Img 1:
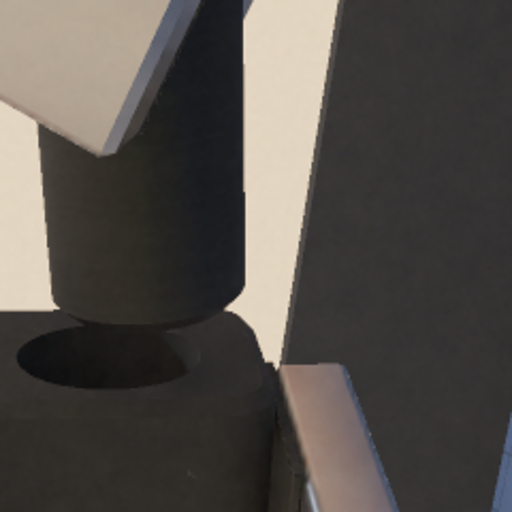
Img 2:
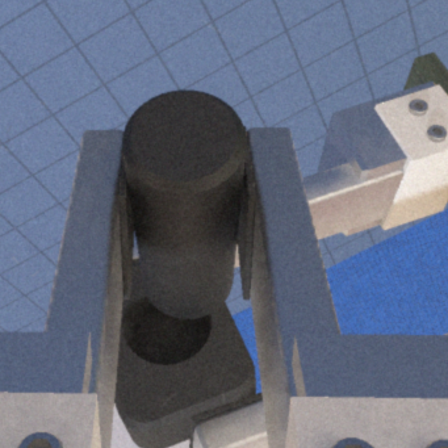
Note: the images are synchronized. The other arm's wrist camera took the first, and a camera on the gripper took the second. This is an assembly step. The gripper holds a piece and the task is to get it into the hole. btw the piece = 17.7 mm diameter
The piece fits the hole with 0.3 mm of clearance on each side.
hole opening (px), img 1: (107, 355)
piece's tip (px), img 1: (148, 300)
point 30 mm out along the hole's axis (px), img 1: (110, 37)
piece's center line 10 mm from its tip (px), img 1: (143, 194)
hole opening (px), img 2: (166, 322)
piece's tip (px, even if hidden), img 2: (187, 279)
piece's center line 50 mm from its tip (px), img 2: (183, 140)
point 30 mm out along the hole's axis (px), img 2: (148, 253)
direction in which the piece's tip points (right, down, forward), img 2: [0.10, 0.44, 0.89]
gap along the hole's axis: 0.0078 m
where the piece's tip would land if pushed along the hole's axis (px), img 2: (190, 295)
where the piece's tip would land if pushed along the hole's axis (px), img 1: (146, 379)
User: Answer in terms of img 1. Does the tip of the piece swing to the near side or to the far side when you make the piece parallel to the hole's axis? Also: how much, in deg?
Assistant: near side, 3°
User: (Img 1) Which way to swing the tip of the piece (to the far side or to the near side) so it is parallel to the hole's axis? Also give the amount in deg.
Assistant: near side, 3°
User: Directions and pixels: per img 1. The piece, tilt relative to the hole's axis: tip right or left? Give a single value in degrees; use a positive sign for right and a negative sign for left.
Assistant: 4
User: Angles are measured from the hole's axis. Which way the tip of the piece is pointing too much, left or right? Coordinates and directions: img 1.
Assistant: It points too much to the right.
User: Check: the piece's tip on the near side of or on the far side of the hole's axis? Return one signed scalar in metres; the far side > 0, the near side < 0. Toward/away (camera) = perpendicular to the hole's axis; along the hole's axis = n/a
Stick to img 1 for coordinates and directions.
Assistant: -0.0065
